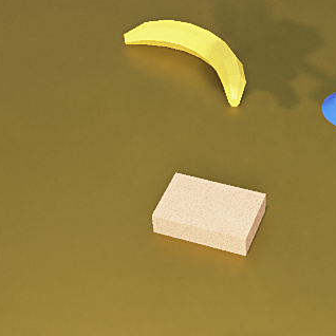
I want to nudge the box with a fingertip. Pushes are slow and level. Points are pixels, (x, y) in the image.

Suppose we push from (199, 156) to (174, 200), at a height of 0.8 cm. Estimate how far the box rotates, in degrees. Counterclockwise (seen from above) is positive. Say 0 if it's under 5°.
25
